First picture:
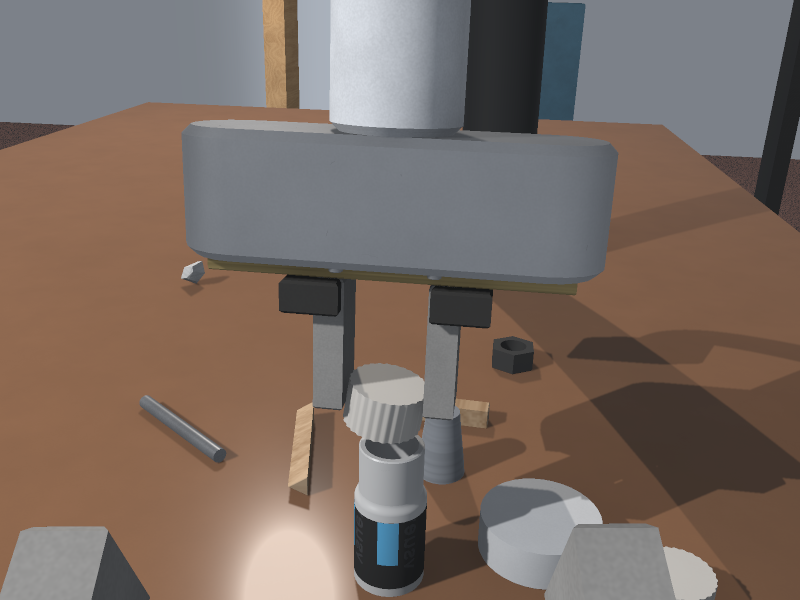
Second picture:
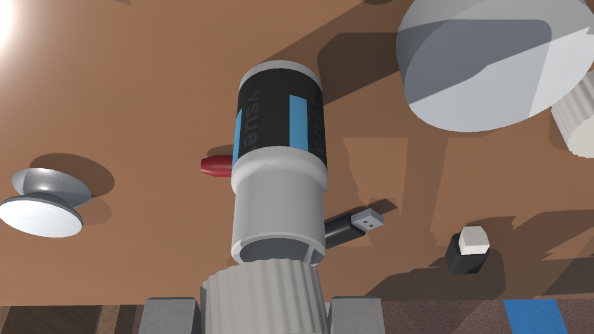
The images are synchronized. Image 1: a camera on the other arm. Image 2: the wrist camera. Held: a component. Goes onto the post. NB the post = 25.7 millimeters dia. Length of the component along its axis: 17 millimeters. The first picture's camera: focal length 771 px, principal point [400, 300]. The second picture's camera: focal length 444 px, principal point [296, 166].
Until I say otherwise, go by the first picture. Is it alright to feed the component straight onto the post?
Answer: No. Tilt the component's back end 8.7 degrees to the left and 2.1 degrees away from the viewer, pivoting on its leading end. Move the component 4.2 mm to the right and 2.7 mm toward the viewer. Then slide it straight on.
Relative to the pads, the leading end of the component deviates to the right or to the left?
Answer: left
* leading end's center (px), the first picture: [381, 420]
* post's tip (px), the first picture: [392, 443]
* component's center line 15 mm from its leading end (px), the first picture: [388, 387]
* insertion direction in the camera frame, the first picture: [-0.03, 0.93, 0.37]
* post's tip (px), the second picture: [278, 255]
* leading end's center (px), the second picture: [260, 283]
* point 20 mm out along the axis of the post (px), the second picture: [277, 331]
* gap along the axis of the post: 8.7 mm
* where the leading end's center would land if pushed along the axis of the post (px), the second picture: [261, 252]
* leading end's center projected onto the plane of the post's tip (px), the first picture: [381, 439]
